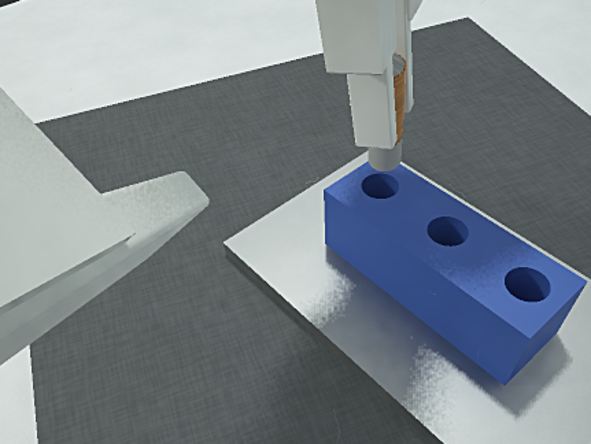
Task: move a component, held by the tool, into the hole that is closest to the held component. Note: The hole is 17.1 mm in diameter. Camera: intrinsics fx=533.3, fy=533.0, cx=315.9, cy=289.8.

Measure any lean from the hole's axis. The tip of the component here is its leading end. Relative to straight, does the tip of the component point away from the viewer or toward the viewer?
away
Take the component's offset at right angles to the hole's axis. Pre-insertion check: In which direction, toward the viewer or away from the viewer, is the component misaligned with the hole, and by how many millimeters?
Away from the viewer, 3.2 mm
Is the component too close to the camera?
No.
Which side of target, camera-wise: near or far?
Far.
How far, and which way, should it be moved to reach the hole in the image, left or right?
1.0 mm left
